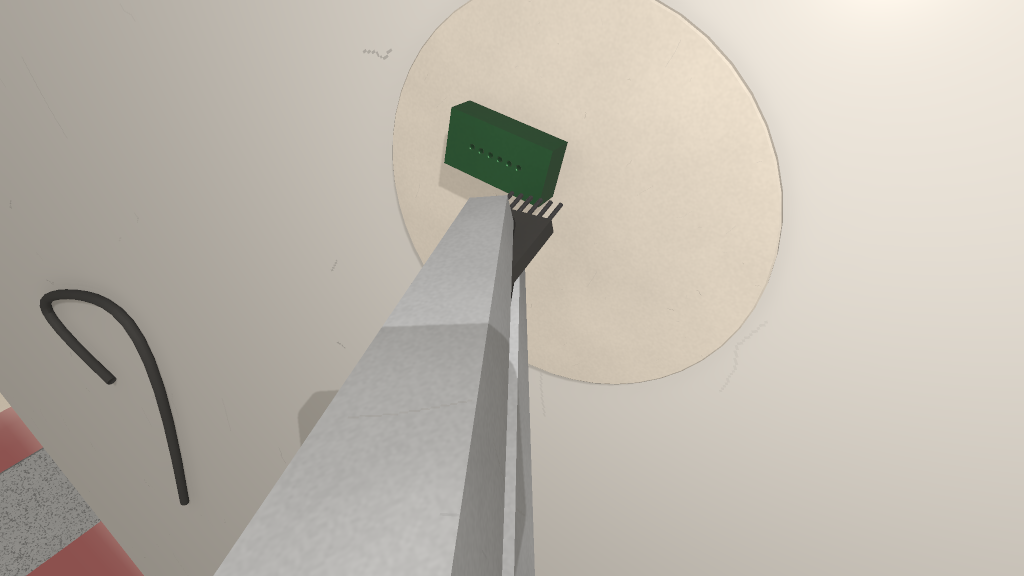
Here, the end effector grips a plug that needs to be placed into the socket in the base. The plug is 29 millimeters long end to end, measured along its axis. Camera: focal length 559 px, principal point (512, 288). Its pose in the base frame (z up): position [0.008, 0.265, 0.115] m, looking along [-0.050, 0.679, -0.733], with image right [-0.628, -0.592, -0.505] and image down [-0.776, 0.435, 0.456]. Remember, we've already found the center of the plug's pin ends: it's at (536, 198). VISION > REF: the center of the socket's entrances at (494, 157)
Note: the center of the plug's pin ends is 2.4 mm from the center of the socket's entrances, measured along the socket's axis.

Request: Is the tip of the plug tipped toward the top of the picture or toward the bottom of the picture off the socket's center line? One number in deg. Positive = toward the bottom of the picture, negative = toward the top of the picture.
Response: -12
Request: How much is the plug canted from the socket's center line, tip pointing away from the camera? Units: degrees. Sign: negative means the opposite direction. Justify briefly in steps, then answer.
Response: Tip at (536, 198)
10 mm back along its center line: (512, 226)
If it were straight, that would be at (513, 214)
The difference has a component of 8.4 px further from the camera
At about 3.73 px/mm, that's 8.4 / 3.73 = 2.3 mm
Its rear end leans asin(2.3 / 10) = 13° that way, so its tip points nearer to the camera
=> -13
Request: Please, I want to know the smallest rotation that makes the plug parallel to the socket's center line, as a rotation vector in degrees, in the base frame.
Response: [15, 10, 0]
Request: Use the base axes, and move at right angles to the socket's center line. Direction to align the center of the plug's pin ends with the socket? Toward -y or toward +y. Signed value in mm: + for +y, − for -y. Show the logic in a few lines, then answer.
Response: Move toward the bottom of the picture ≈ -12.6 mm, along [-0.99, 0.17, 0.00]
Move further from the camera ≈ 5.7 mm, along [0.17, 0.99, 0.00]
y: -12.6 × 0.17 + 5.7 × 0.99 = 3.5 mm
=> 3.5
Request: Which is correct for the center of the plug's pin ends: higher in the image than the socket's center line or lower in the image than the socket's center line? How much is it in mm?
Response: lower, 12.6 mm
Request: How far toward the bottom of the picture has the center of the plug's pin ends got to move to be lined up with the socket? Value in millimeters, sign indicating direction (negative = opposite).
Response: -12.6
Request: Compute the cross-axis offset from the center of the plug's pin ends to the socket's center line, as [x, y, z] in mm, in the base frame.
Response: [13.3, 3.6, 0.0]
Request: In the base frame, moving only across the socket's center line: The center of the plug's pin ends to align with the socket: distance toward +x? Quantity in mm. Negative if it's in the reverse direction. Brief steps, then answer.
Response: Move toward the bottom of the picture ≈ -12.6 mm, along [-0.99, 0.17, 0.00]
Move further from the camera ≈ 5.7 mm, along [0.17, 0.99, 0.00]
x: -12.6 × -0.99 + 5.7 × 0.17 = 13.4 mm
=> 13.4
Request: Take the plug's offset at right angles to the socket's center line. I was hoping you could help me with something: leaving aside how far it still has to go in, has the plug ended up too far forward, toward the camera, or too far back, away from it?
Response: forward
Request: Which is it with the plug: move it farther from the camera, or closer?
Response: Move it farther from the camera, 5.7 mm.
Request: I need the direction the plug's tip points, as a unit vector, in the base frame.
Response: [0.17, -0.26, -0.95]
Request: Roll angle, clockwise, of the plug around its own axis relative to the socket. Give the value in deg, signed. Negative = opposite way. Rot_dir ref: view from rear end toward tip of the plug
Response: -14
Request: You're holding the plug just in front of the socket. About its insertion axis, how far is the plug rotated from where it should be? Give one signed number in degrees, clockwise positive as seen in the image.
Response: -14°
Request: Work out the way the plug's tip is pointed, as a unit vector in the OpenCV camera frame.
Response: [0.53, -0.68, 0.51]
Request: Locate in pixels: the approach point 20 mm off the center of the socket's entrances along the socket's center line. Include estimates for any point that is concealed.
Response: (442, 185)
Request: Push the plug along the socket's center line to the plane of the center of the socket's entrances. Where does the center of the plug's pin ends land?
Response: (541, 194)
